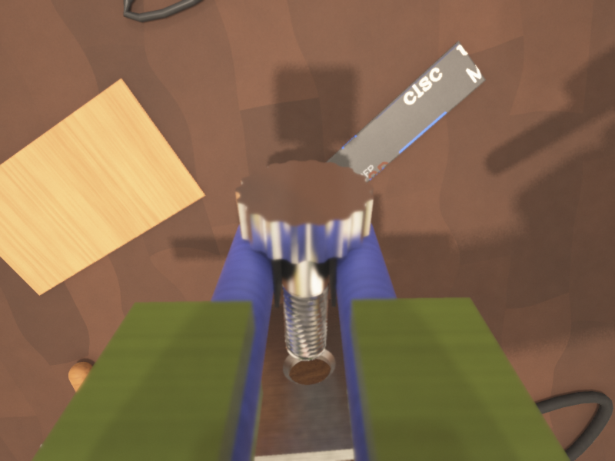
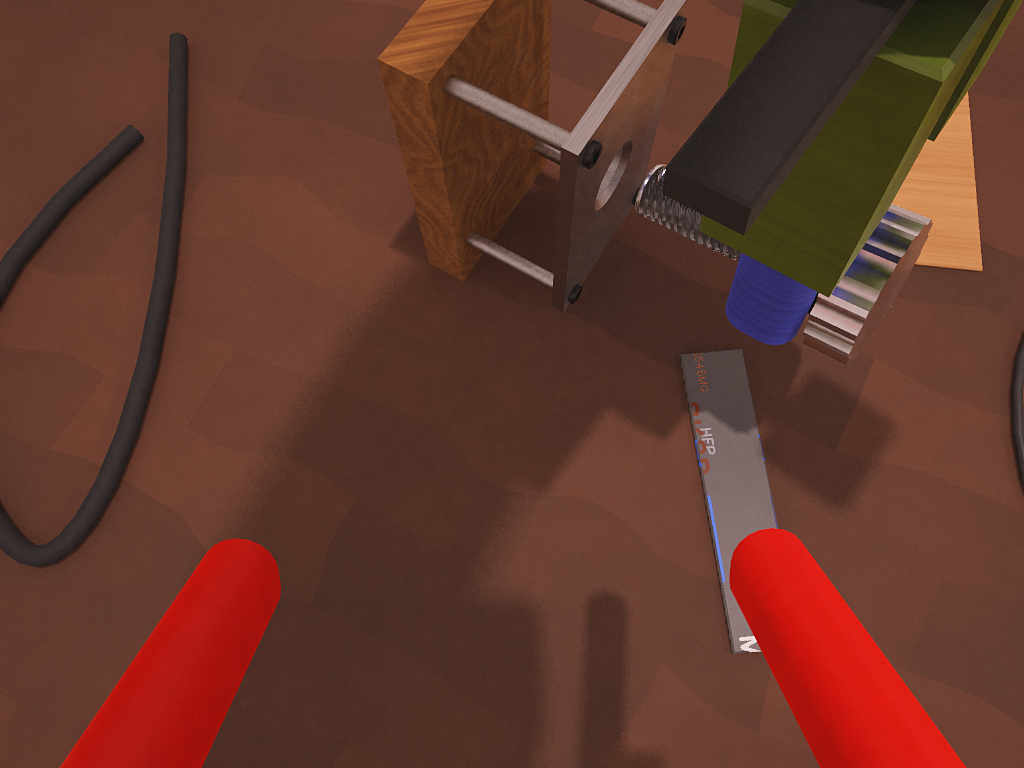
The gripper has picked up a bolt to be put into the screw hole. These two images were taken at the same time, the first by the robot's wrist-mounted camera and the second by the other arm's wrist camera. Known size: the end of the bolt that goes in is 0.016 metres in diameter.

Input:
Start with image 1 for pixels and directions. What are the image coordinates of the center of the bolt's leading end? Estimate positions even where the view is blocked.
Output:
(305, 344)

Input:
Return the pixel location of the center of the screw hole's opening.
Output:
(309, 364)

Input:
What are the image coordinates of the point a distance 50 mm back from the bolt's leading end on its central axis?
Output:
(305, 240)

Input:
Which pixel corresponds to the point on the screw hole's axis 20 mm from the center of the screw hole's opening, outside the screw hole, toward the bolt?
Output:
(303, 323)

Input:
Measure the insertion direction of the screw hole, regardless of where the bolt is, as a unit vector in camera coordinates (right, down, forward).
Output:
[0.11, 0.92, 0.37]

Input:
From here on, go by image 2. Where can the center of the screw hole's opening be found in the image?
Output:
(613, 175)

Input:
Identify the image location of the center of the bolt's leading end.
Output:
(650, 189)

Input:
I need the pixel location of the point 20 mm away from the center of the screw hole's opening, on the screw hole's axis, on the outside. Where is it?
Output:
(676, 206)

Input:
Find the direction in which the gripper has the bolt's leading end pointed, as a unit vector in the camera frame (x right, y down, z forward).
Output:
[-0.76, -0.48, 0.43]

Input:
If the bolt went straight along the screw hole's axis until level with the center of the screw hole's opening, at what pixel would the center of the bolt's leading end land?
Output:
(614, 171)

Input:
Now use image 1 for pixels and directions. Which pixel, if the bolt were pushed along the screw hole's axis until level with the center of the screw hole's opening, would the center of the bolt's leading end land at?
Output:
(308, 367)

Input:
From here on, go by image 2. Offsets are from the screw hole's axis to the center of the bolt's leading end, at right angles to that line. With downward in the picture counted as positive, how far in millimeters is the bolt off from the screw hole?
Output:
-1.0 mm

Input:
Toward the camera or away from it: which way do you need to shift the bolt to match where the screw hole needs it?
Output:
Away

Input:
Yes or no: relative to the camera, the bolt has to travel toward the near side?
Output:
No

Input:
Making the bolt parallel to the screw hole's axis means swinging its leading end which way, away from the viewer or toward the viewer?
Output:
Toward

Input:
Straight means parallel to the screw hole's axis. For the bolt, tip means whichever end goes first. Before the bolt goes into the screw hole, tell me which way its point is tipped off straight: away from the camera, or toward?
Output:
Away

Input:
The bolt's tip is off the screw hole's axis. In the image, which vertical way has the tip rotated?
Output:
Down
